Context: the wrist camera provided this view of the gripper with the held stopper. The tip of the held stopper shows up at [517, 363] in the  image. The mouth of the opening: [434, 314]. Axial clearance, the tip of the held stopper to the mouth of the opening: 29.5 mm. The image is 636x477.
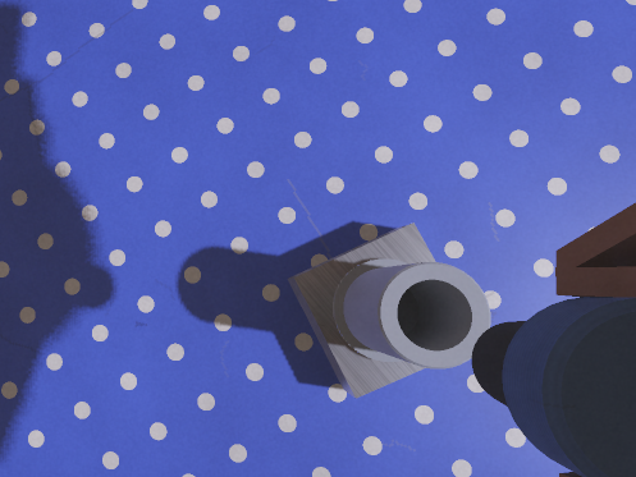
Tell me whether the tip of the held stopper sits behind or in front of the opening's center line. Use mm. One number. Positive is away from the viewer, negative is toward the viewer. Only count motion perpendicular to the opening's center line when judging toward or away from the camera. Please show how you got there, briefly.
Leading end at [517, 363], opening at [434, 314]
Gap along the axis ≈ 29.5 mm
Pushed straight in, it lands at [430, 343]
Its miss has a component of 0.5 px toward the viewer
Scale that way ≈ 6.04 px/mm
Offset = 0.5 / 6.04 = 0.1 mm
Answer: -0.1
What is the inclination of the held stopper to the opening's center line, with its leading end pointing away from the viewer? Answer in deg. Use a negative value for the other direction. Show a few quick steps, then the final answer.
Leading end at [517, 363]
20 mm back along its center line: [612, 389]
If it were straight, that would be at [630, 390]
The difference has a component of 17.6 px toward the viewer
At about 12.03 px/mm, that's 17.6 / 12.03 = 1.5 mm
Its rear end leans asin(1.5 / 20) = 4° that way, so its leading end points away from the viewer
Answer: 4
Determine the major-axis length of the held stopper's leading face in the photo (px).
96
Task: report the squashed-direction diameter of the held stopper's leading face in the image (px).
83
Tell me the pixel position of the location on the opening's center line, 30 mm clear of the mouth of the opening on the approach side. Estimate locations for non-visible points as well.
[524, 324]
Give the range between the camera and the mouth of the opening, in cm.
11.8 cm
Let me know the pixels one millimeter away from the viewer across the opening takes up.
6.0
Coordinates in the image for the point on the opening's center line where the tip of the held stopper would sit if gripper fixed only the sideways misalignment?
[522, 324]
